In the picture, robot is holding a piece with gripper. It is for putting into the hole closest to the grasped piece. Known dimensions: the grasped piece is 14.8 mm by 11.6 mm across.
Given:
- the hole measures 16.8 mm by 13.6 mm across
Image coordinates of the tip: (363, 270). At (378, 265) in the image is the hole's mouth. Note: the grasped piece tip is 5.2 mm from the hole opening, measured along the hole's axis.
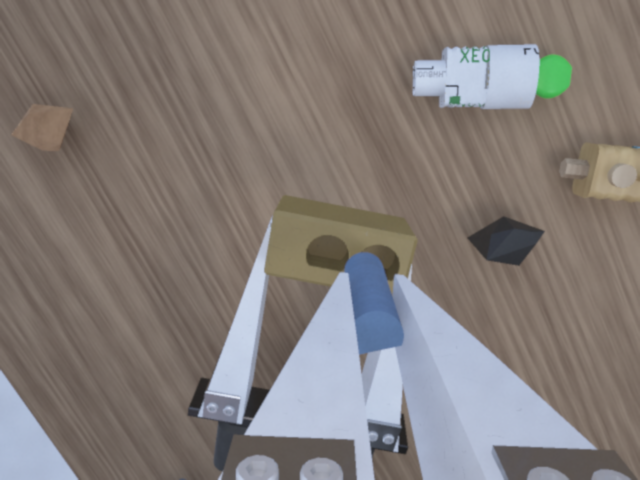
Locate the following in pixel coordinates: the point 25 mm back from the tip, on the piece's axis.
(368, 294)

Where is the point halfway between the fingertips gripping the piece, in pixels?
(369, 298)

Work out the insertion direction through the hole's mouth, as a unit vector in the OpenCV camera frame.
[0.02, -0.27, 0.96]

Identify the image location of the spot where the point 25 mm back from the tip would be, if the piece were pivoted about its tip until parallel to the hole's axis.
(368, 295)

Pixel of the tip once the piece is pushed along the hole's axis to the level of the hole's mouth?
(363, 266)

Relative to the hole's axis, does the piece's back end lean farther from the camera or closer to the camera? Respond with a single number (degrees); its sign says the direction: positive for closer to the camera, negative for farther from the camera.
1

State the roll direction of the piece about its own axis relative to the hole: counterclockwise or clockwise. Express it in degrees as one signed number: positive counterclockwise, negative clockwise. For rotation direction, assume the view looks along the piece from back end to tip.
25

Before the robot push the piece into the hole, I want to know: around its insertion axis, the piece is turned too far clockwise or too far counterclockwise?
Too far counterclockwise

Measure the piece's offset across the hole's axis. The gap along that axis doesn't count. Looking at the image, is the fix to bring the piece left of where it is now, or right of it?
The fix is to bring it right.

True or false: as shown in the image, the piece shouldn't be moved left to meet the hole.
True
